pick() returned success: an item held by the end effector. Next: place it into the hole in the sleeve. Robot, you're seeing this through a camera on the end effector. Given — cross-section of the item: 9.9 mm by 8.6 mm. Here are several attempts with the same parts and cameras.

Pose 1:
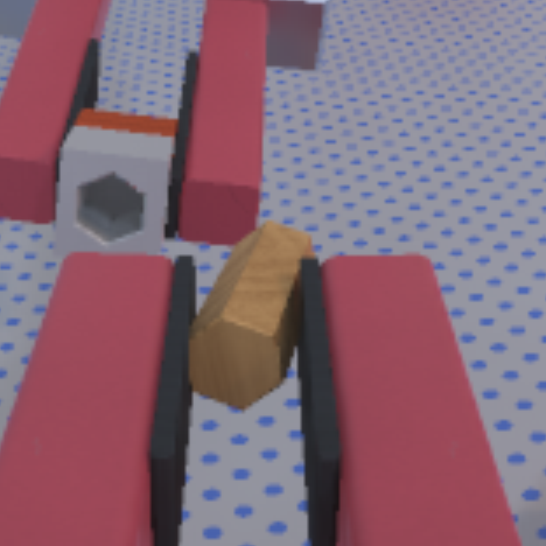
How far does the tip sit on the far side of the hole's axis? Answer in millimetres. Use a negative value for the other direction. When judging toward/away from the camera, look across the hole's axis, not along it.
-6.6
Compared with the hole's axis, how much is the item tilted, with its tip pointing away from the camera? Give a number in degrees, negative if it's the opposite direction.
0.0

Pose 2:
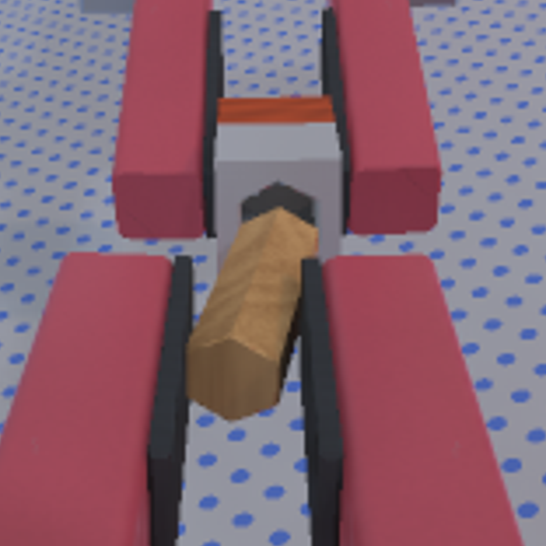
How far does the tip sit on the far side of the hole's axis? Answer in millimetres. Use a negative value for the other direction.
0.0

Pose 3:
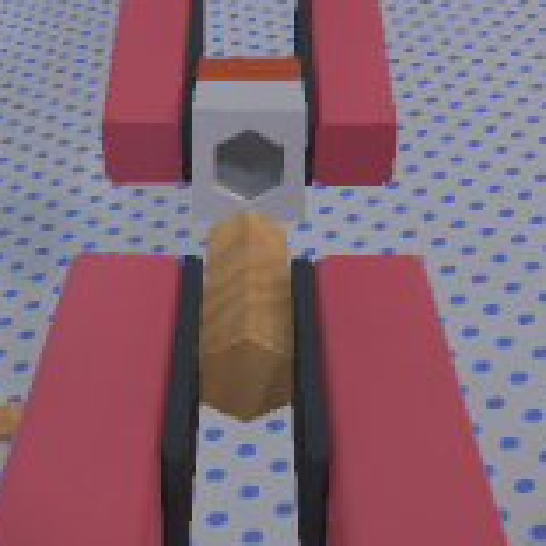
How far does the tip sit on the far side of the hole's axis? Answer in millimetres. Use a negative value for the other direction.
0.1
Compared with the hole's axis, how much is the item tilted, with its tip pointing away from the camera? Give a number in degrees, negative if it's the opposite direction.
0.0

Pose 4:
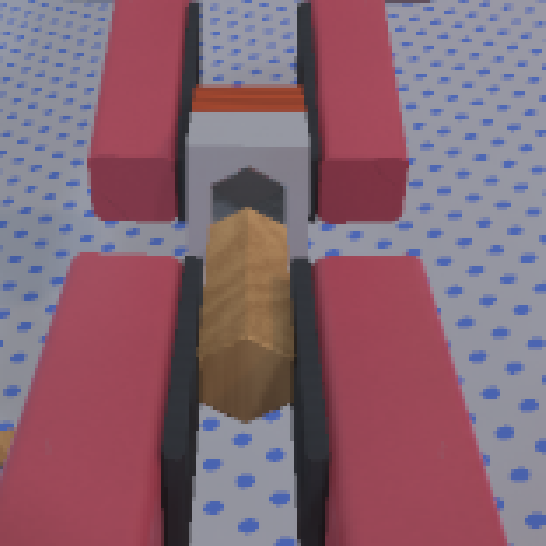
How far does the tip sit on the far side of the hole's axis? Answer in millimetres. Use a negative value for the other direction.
0.0
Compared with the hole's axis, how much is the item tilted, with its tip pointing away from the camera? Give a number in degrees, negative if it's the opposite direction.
0.0

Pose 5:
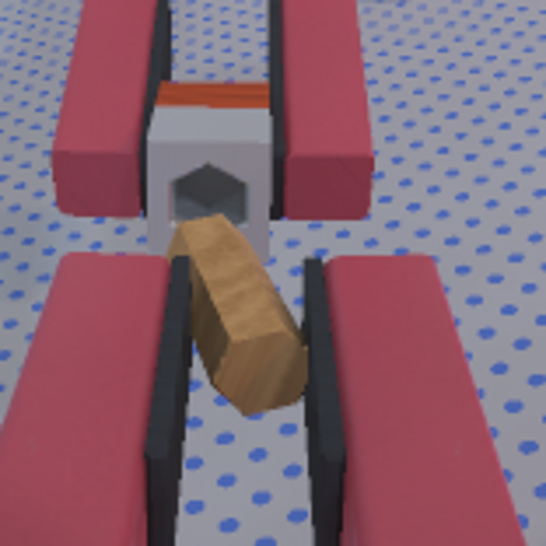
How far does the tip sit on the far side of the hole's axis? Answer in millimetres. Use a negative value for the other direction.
1.6
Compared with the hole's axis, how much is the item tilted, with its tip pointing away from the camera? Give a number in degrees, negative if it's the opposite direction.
3.7

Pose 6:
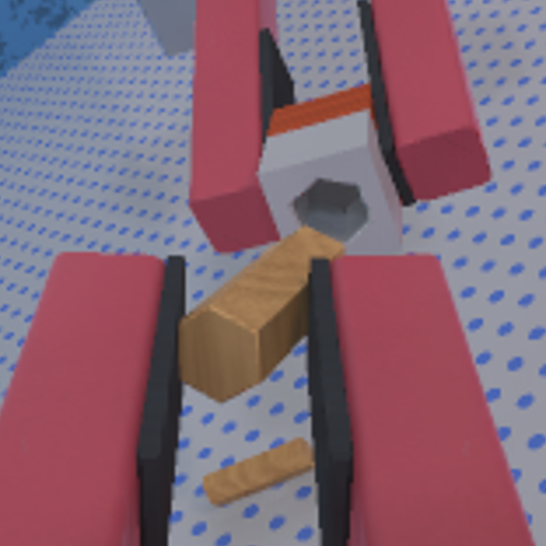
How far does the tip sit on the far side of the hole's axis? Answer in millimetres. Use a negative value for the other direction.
-3.5
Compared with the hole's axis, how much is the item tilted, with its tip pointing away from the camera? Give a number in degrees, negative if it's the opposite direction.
9.7
